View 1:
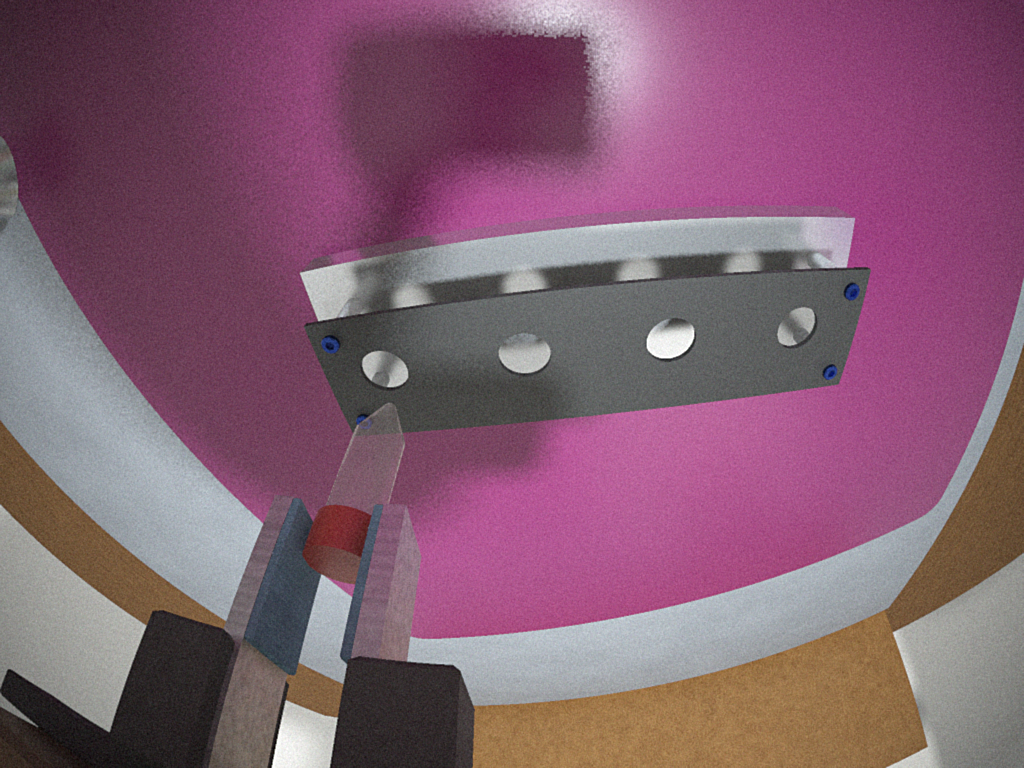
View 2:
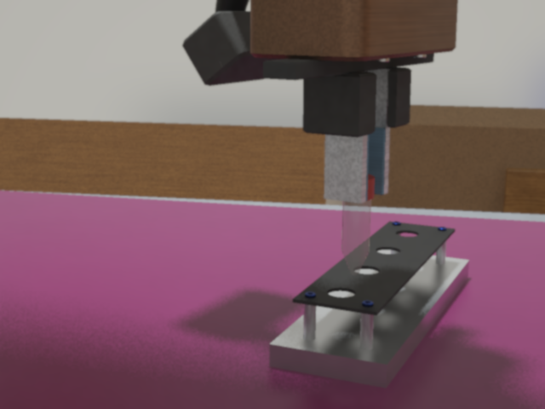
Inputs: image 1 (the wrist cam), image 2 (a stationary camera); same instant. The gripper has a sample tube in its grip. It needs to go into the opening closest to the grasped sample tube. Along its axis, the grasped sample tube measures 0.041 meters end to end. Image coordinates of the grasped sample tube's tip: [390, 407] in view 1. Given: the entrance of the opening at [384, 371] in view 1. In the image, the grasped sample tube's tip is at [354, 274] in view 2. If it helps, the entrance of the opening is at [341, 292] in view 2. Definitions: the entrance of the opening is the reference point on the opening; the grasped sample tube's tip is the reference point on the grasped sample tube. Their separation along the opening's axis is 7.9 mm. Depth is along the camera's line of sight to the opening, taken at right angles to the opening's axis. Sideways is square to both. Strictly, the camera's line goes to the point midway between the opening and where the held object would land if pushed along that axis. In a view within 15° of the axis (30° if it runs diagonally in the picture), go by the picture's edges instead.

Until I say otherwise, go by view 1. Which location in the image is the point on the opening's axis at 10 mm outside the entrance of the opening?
[373, 398]

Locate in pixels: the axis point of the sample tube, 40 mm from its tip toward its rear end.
[340, 562]

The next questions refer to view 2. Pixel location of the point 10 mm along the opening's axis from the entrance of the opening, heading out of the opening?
[342, 269]

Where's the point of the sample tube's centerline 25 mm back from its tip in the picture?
[356, 215]

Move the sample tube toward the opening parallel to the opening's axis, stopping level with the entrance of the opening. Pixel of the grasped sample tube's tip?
[353, 292]

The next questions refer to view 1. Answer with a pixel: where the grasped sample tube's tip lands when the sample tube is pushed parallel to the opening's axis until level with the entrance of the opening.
[397, 386]

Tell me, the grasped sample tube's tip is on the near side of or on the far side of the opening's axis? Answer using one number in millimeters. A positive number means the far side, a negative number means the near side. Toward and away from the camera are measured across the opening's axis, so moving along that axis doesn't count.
3

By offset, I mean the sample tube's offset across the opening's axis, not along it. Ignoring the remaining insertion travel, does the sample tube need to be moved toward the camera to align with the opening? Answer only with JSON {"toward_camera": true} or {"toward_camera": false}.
{"toward_camera": true}
